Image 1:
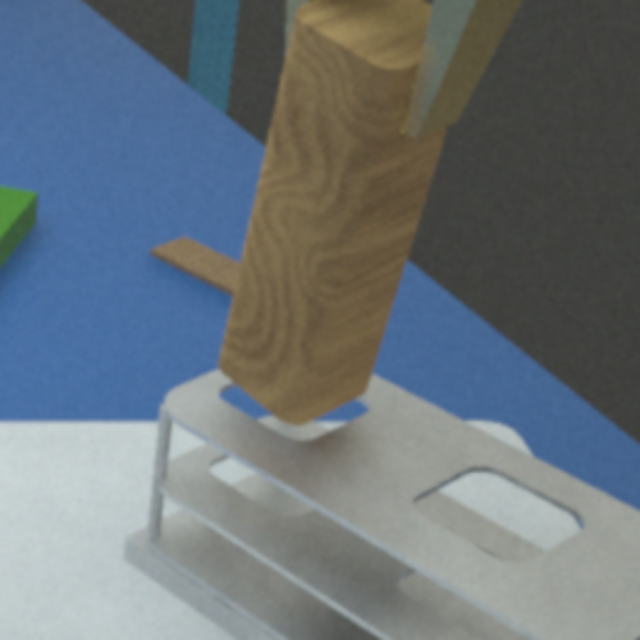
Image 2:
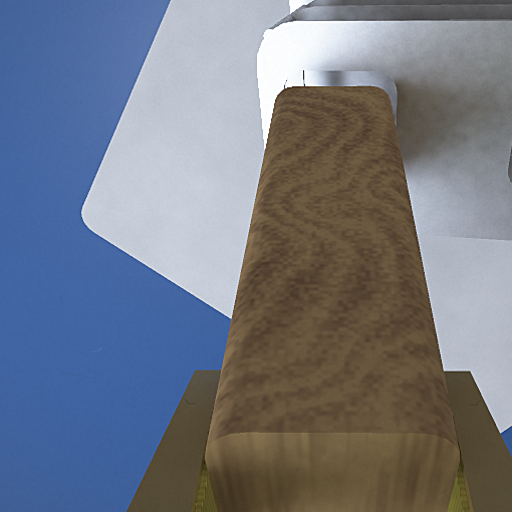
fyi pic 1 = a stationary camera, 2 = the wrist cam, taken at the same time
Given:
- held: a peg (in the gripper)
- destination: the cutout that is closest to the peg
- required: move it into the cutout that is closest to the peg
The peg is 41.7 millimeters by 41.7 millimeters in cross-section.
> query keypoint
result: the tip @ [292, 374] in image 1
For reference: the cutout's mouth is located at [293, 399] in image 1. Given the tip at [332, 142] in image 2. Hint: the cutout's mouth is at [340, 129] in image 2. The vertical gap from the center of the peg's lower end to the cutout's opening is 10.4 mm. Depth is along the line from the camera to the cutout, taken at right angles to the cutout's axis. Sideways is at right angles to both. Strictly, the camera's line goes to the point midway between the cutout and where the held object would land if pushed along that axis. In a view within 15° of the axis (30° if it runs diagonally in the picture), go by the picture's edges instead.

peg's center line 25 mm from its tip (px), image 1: [306, 322]
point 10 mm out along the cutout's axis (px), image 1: [297, 375]
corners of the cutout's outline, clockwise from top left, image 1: [208, 392], [287, 357], [380, 406], [300, 445]
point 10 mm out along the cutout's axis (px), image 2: [335, 138]
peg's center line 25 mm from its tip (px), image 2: [332, 175]
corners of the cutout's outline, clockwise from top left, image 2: [282, 70], [398, 71], [393, 183], [290, 178]
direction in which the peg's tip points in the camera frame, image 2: [0.01, -0.65, 0.76]
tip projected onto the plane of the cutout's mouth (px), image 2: [337, 132]
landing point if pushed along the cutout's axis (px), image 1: [288, 399]

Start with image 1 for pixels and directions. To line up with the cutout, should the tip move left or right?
right

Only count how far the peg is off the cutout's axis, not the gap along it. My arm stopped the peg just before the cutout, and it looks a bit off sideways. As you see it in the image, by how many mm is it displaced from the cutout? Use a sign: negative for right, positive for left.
+1.7 mm

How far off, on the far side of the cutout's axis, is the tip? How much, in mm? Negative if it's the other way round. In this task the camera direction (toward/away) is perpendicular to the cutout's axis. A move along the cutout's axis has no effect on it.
-0.6

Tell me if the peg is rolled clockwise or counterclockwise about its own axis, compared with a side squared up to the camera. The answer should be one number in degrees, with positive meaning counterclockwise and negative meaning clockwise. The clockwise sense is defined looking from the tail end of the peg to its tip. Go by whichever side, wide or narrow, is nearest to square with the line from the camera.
-35

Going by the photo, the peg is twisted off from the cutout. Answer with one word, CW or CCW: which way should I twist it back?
CCW

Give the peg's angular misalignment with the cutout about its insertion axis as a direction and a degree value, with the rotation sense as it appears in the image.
clockwise 2 deg

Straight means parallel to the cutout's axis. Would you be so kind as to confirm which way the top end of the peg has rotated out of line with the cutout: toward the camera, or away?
Toward

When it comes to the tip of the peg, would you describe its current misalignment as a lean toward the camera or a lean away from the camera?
Away

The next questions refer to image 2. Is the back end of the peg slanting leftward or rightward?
It slants rightward.

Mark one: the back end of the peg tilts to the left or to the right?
right

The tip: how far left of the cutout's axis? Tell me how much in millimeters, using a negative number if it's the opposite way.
0.2
